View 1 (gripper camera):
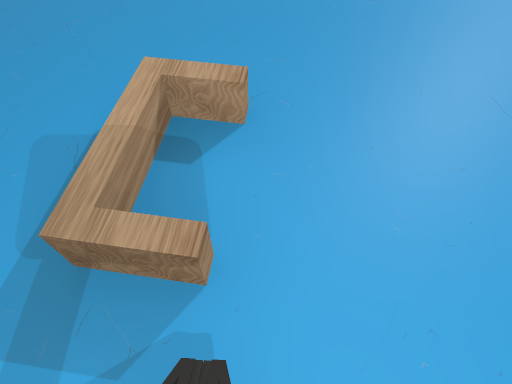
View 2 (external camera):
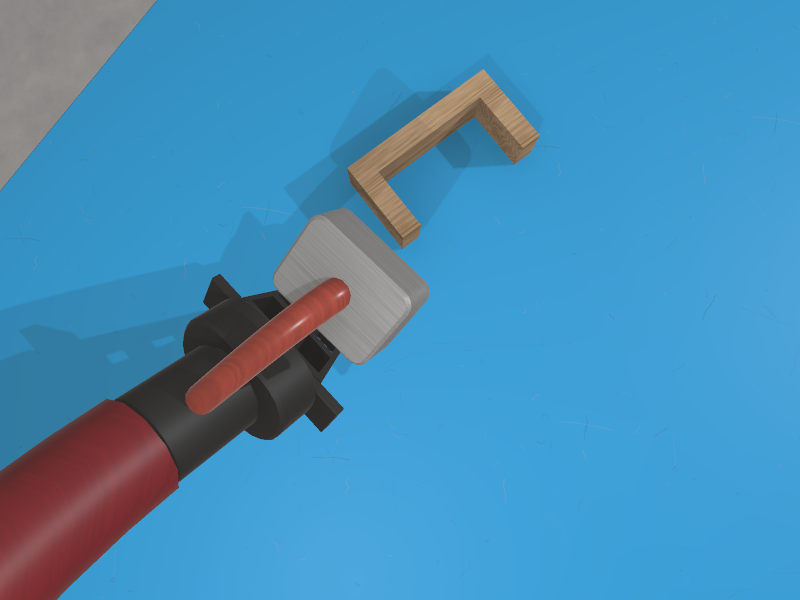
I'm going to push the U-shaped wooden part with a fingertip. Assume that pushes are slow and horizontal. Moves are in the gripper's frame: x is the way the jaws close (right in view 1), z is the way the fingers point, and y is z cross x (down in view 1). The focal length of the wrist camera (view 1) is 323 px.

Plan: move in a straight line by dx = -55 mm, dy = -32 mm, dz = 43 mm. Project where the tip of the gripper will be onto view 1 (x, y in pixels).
(87, 209)

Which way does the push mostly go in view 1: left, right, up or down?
up

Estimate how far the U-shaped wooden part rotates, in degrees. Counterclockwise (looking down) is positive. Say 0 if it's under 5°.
-13
